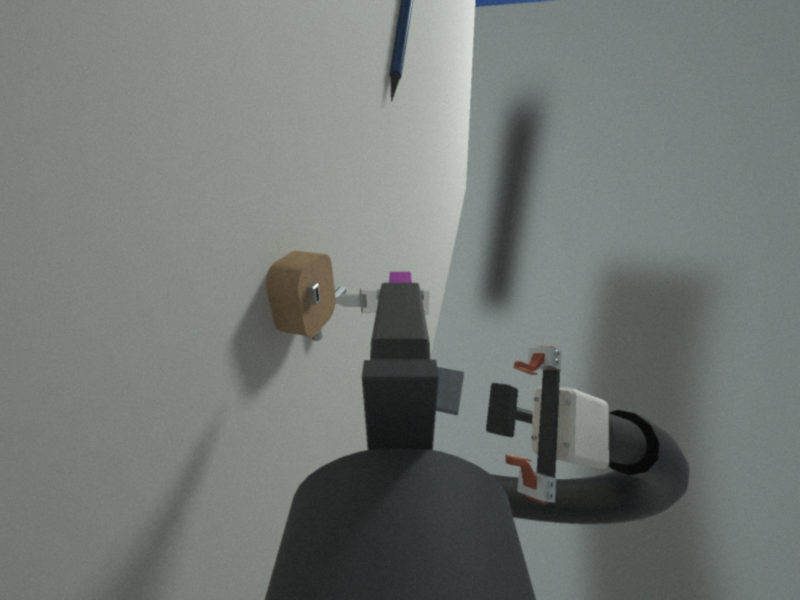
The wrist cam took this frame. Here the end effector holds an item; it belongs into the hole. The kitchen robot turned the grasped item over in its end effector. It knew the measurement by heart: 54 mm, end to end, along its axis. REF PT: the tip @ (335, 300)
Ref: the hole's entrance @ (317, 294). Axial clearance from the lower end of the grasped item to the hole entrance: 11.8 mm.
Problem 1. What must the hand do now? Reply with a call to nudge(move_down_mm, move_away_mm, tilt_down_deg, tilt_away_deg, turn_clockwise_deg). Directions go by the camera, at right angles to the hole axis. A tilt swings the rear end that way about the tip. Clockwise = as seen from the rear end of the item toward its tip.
nudge(-1.8, -1.0, 7, -8, 1)

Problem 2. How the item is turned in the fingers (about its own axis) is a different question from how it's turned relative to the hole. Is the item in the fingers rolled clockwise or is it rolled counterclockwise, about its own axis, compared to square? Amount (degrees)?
Hard to tell from this view: probably between 25° clockwise and 10° counterclockwise. I'd look again from closer, or from another side.
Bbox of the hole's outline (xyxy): [315, 287, 319, 301]
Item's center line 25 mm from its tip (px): (378, 301)
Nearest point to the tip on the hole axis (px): (335, 297)
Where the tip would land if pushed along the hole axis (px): (317, 297)
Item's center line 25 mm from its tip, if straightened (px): (376, 306)
